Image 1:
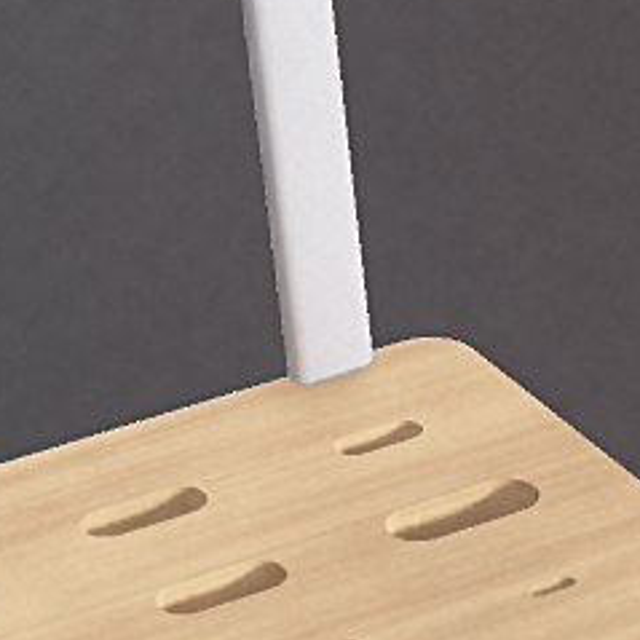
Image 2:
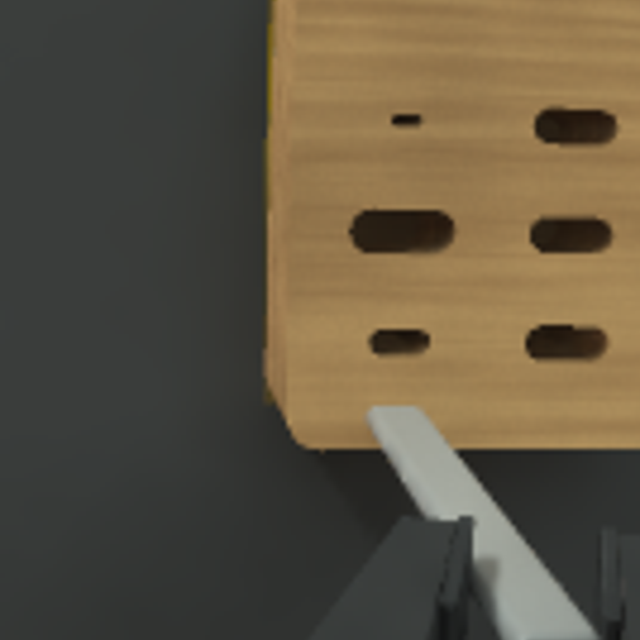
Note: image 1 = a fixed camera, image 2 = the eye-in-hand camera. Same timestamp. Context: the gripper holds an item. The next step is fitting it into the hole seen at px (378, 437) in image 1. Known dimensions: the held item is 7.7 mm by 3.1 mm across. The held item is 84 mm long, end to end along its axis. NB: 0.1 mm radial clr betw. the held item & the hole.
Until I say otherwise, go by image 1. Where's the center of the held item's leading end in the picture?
(331, 372)
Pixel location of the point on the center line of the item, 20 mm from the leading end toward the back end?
(305, 156)
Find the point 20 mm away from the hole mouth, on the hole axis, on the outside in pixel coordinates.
(366, 224)
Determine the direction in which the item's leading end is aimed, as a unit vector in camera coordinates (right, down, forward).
[0.13, 0.89, 0.43]
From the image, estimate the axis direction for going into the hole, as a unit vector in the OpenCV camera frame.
[0.08, 0.87, 0.49]
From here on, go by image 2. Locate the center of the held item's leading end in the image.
(395, 417)
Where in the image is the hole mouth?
(399, 342)
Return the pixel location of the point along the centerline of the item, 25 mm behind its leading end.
(429, 466)
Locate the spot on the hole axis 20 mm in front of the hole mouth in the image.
(423, 359)
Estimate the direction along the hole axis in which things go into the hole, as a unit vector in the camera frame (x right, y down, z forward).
[-0.28, -0.24, 0.93]
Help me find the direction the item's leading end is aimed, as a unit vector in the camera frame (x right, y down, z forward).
[-0.29, -0.31, 0.90]
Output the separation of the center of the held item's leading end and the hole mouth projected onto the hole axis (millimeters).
1.8
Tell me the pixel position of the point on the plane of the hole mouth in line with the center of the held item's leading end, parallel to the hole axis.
(393, 415)
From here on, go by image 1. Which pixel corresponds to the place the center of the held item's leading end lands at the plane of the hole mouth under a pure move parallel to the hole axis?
(332, 390)
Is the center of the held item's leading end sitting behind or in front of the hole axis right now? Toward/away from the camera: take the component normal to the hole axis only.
behind
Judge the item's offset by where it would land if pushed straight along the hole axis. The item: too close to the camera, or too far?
Too far
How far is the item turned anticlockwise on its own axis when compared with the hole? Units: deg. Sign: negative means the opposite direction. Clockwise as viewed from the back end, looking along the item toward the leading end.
-2.0
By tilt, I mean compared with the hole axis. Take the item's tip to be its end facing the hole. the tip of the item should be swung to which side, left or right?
left
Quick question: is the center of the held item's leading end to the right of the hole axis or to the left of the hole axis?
left
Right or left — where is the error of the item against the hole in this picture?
Left
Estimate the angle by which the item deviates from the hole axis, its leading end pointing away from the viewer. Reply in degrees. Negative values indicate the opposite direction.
-3.5
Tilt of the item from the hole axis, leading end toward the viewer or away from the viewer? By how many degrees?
3.5 deg toward
